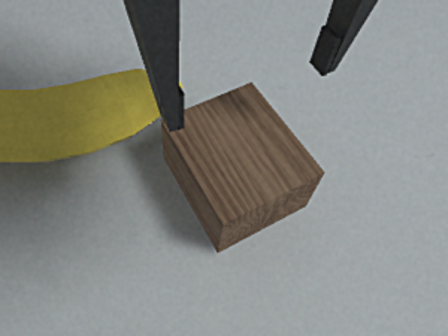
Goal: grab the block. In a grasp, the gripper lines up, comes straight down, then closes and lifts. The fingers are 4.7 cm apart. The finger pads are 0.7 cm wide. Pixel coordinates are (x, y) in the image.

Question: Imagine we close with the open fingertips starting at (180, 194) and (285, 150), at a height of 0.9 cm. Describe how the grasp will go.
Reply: It's held firmly, and lifts cleanly.
